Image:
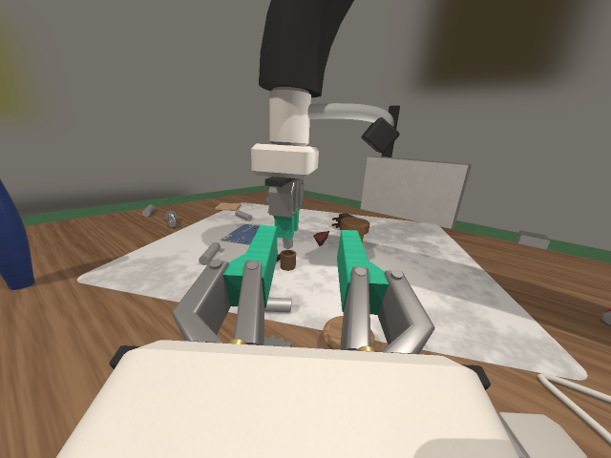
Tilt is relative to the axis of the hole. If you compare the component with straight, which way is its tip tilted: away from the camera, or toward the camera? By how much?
Away from the camera, 15 degrees
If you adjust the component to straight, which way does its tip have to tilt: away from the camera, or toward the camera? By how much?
Toward the camera, 15 degrees
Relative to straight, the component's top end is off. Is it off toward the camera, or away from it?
toward
